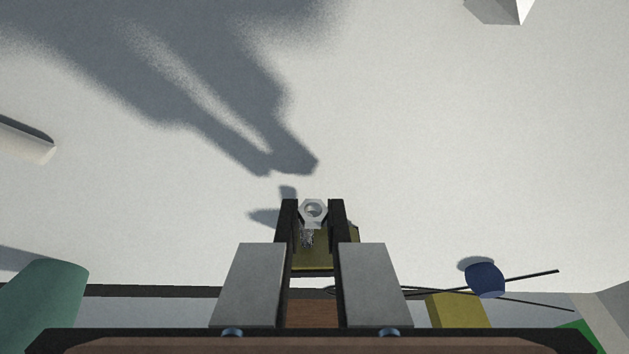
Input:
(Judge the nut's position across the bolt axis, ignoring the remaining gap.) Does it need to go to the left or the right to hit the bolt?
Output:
left
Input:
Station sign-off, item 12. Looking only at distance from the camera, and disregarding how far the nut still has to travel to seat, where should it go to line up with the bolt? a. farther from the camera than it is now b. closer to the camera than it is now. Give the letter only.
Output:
a
